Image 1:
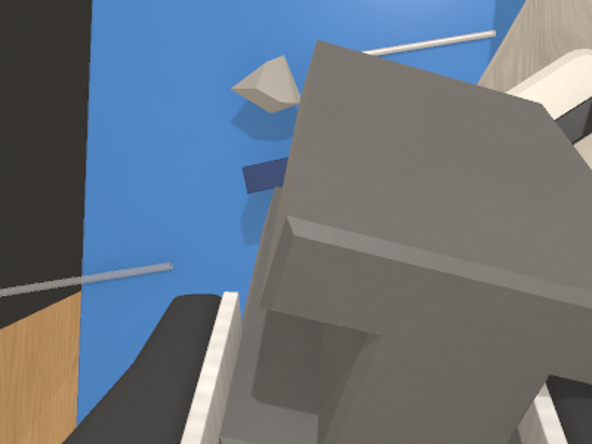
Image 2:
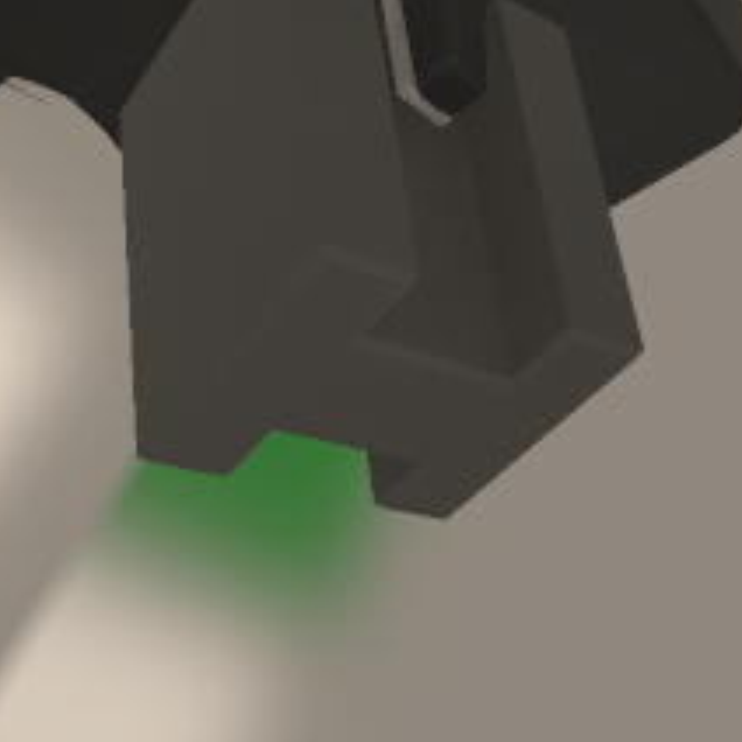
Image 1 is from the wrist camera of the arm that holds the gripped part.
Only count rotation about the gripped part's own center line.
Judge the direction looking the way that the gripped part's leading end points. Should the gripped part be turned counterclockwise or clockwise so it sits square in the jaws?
counterclockwise
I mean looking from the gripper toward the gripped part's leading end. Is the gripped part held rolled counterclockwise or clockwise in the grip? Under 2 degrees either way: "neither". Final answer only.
clockwise
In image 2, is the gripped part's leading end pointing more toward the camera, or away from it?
toward
